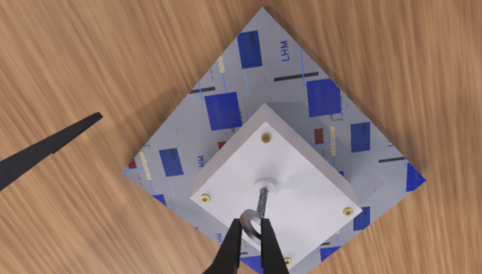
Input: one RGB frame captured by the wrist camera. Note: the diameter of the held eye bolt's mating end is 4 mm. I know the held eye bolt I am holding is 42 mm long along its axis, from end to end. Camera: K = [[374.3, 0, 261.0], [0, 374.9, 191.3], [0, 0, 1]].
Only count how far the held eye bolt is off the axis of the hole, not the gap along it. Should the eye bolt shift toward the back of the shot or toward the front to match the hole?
Toward the back
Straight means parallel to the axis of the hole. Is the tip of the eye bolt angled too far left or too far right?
Too far right
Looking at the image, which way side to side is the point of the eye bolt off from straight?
Right
